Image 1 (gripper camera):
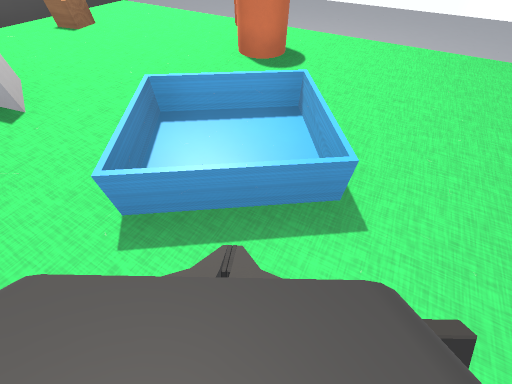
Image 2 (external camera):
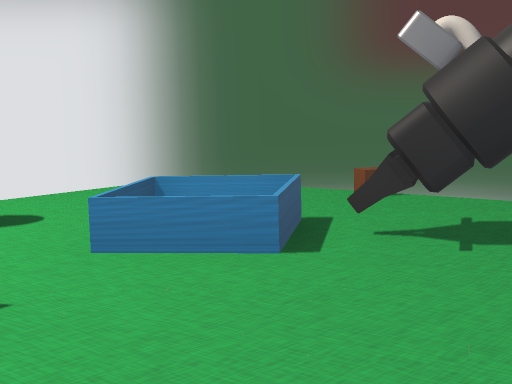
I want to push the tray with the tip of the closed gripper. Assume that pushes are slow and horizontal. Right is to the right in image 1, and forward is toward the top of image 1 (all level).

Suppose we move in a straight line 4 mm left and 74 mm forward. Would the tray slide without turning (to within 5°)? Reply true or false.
true

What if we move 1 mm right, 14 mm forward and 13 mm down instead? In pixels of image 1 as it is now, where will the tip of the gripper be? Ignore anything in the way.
(238, 243)

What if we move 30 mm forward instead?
(236, 206)

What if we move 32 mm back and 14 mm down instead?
(230, 342)
